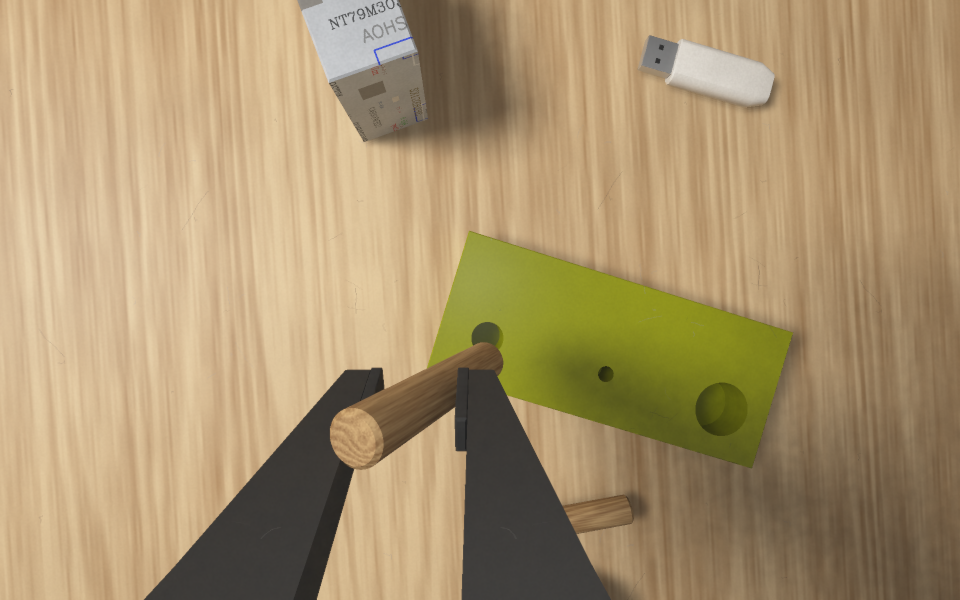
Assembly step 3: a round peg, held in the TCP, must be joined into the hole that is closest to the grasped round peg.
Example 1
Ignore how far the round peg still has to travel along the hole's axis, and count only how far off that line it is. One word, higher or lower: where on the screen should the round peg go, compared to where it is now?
higher
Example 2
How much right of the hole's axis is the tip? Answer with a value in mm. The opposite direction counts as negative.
-2.8
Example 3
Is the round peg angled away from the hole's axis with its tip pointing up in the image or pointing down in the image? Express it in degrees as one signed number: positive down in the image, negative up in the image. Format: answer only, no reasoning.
-6
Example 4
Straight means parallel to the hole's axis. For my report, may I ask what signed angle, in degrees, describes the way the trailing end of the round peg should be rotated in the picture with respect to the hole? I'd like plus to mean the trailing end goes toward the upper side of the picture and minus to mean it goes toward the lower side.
+6°
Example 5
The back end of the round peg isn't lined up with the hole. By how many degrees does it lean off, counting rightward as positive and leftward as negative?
-24°
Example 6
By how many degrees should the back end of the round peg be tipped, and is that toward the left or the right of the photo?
24°, toward the right.
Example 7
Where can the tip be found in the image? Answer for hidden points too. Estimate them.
(486, 360)
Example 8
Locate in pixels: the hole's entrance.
(487, 338)
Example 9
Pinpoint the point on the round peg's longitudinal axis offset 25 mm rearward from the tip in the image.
(447, 383)
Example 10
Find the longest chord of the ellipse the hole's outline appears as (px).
32 px
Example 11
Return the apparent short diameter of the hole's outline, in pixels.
32 px
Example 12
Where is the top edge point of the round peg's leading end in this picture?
(485, 345)
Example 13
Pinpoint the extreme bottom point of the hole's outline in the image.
(487, 354)
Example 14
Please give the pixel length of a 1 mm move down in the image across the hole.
2.9
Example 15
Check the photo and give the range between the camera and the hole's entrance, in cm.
18.2 cm
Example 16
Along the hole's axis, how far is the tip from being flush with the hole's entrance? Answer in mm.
Hard to tell from nearly end-on: about 22 to 42 mm. A look from the side would settle it.
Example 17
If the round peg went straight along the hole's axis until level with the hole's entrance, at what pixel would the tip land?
(479, 346)
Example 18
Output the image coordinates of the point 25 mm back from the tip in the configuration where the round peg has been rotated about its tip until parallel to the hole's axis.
(492, 374)
